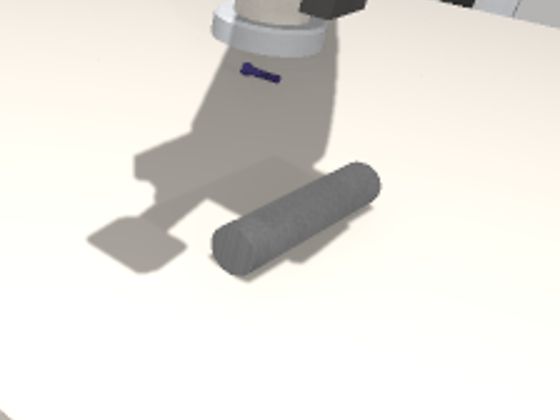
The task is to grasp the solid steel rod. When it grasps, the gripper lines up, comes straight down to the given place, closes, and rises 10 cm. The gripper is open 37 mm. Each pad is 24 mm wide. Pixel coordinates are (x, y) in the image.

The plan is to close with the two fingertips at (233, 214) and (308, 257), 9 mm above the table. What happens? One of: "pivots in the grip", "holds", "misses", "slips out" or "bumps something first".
holds
